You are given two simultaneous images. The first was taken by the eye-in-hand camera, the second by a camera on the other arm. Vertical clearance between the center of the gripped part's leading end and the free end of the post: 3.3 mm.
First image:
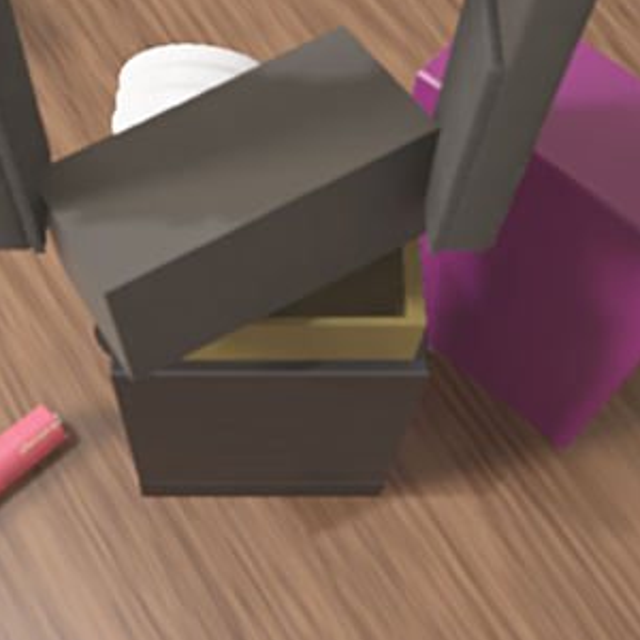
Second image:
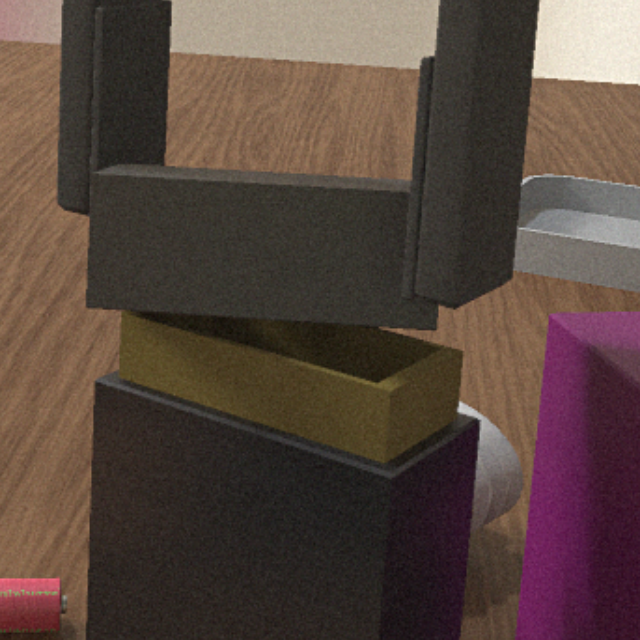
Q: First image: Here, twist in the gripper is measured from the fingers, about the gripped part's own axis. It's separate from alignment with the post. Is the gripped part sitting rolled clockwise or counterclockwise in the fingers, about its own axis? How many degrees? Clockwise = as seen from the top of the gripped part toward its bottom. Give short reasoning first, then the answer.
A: Across its bottom, its midline runs from [98, 326] to [383, 184]
Square in the fingers, that would run from [83, 265] to [410, 242]
So it's rolled about 29° counterclockwise
Final answer: 29° counterclockwise
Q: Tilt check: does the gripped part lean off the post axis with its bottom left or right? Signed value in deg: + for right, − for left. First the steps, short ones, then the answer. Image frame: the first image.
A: Bottom at [244, 253]
20 mm back along its center line: [232, 163]
If it were straight, that would be at [245, 176]
The difference has a component of 13.1 px left
At about 6.39 px/mm, that's 13.1 / 6.39 = 2.1 mm
Its top leans asin(2.1 / 20) = 6° that way, so its bottom points right
Final answer: 6
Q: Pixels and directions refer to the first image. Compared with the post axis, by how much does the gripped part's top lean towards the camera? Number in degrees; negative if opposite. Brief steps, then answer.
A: Bottom at [244, 253]
20 mm back along its center line: [232, 163]
If it were straight, that would be at [245, 176]
The difference has a component of 13.9 px away from the camera
At about 5.36 px/mm, that's 13.9 / 5.36 = 2.6 mm
Its top leans asin(2.6 / 20) = 7° that way, so its bottom points towards the camera
Final answer: -7
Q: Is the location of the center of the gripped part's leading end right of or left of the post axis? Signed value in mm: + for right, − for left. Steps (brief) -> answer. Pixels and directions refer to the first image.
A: Bottom at [244, 253], post at [271, 264]
Gap along the axis ≈ 3.3 mm
Pushed straight on, it lands at [244, 265]
Its miss has a component of 27.0 px left
Scale that way ≈ 5.56 px/mm
Offset = 27.0 / 5.56 = 4.9 mm
Final answer: -4.9
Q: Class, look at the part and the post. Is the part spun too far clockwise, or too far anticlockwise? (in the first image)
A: anticlockwise
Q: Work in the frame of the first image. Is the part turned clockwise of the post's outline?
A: No.
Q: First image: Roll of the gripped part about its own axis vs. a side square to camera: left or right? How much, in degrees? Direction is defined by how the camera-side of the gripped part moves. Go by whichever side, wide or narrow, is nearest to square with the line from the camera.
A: 23° right
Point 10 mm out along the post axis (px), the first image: [273, 229]
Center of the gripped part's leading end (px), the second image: [266, 306]
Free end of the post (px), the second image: [289, 331]
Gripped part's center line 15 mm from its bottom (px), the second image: [271, 220]
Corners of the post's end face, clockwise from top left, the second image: [121, 312], [205, 281], [463, 350], [390, 391]
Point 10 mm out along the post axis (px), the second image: [292, 275]
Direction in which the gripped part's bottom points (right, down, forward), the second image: [-0.05, 1.00, 0.06]
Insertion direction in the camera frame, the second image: [-0.06, 0.97, 0.23]
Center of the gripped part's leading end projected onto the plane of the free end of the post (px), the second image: [265, 324]
